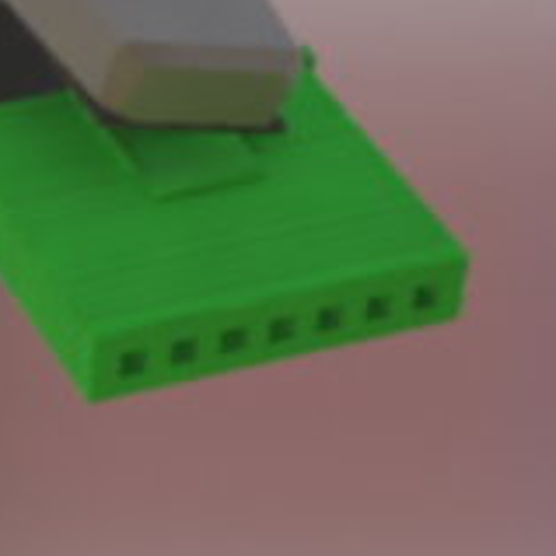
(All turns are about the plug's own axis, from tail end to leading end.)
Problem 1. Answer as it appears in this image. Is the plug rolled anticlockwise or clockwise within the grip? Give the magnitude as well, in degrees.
15° anticlockwise
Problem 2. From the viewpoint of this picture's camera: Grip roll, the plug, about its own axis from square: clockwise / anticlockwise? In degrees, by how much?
15° anticlockwise
